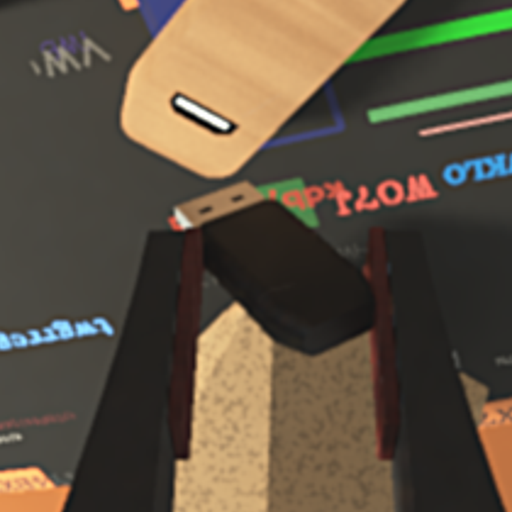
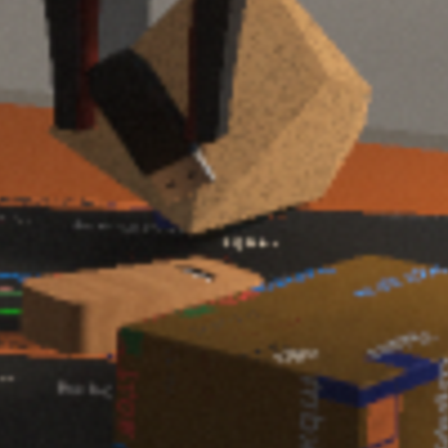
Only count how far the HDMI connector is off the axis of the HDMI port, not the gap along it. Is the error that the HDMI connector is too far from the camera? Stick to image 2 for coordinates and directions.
Yes
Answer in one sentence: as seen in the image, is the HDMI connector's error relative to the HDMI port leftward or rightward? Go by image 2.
Its error is leftward.
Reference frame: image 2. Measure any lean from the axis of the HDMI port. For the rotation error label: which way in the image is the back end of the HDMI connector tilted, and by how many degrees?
Left, 34°
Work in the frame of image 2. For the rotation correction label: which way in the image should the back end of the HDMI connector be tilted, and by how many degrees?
Right, 34°
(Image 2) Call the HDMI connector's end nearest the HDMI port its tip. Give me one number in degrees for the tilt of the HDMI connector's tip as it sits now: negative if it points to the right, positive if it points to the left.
-34°
